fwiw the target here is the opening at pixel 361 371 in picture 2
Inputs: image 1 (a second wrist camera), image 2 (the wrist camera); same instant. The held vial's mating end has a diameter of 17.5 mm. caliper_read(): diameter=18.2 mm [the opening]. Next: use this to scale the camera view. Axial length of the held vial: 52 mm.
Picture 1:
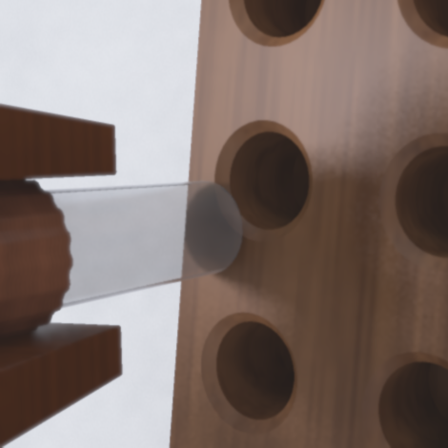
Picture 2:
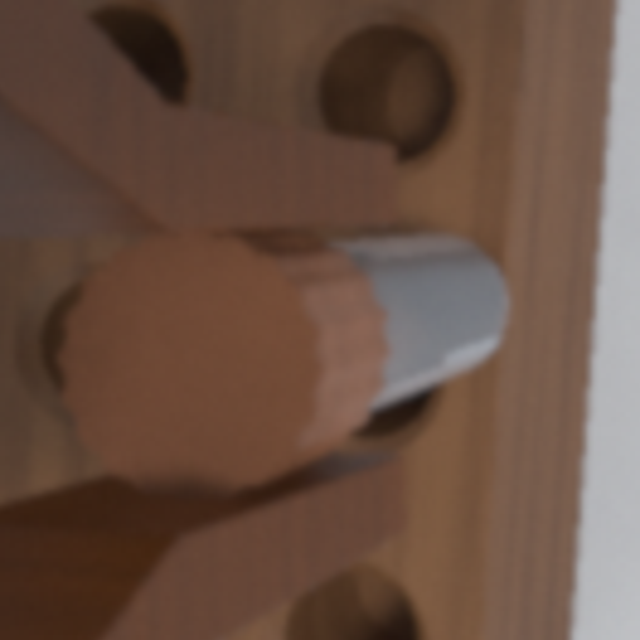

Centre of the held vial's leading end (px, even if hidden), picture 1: [208, 227]
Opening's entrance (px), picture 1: [261, 180]
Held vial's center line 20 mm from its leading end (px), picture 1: [126, 238]
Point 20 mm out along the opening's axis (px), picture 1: [184, 182]
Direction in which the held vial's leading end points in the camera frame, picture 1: [0.47, -0.02, 0.88]
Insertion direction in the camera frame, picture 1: [0.47, 0.01, 0.88]
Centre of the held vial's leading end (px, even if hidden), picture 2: [442, 304]
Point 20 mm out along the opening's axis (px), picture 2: [277, 404]
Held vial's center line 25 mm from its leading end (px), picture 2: [348, 327]
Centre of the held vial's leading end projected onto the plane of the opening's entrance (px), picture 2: [446, 302]
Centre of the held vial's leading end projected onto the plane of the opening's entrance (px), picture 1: [213, 226]
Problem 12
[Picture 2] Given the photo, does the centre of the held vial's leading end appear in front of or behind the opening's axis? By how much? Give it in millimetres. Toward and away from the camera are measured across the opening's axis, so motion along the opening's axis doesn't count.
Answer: 13.5 mm in front
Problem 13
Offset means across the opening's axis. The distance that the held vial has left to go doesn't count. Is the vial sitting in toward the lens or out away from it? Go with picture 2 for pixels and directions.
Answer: in
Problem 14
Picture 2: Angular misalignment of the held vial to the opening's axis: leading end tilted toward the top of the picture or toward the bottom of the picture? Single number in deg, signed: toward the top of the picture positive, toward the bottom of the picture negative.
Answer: -1.5
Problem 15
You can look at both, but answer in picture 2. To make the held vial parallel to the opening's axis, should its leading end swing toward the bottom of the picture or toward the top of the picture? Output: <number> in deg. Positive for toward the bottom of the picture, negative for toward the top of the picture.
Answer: -1.5
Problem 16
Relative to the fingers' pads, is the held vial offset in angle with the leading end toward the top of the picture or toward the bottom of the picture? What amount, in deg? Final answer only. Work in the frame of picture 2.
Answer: 0.0°
